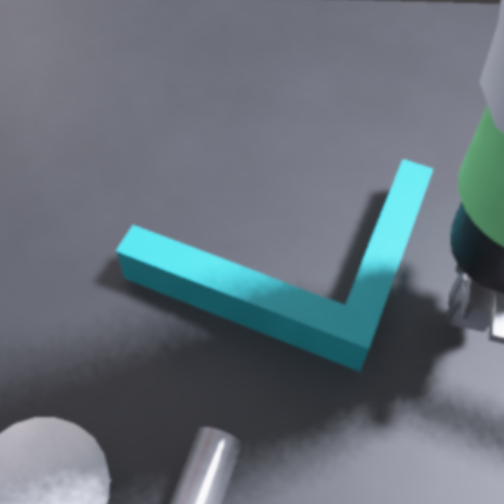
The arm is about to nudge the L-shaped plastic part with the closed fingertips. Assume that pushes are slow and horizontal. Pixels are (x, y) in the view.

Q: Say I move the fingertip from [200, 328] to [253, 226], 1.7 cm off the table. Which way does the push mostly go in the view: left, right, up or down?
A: up

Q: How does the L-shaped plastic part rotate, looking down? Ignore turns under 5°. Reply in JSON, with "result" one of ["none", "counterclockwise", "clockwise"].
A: {"result": "clockwise"}
